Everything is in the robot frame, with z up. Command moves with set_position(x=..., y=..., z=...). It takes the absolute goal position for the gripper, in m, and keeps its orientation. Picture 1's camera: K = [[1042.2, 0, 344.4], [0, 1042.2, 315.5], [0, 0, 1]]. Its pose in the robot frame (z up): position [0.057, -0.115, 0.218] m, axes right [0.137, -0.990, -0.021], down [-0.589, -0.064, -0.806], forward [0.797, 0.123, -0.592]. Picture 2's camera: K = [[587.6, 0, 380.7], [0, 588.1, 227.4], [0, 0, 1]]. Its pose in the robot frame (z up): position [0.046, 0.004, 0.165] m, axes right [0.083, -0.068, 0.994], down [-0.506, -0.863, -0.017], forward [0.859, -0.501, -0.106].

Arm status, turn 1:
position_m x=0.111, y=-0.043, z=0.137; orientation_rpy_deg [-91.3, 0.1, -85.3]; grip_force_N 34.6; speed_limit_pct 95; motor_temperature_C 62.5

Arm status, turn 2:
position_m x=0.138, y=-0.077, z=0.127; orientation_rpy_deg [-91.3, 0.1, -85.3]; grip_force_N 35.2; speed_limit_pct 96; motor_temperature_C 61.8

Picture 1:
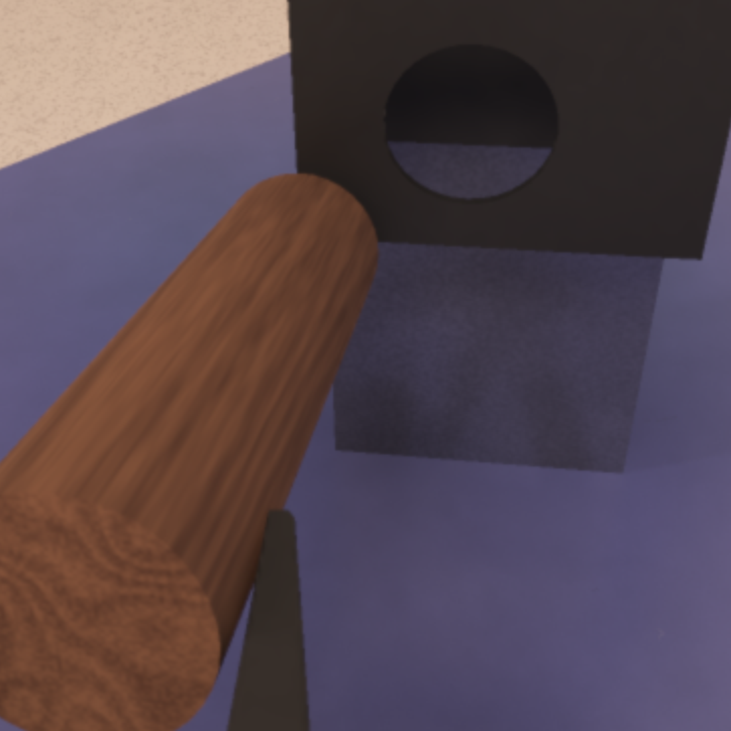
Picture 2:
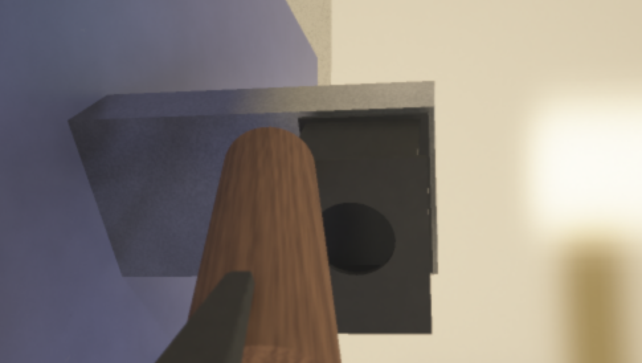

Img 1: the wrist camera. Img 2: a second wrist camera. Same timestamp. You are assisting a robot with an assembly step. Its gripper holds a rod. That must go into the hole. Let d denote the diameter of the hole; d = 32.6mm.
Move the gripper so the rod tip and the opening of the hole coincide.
set_position(x=0.143, y=-0.109, z=0.153)

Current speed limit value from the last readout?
96%
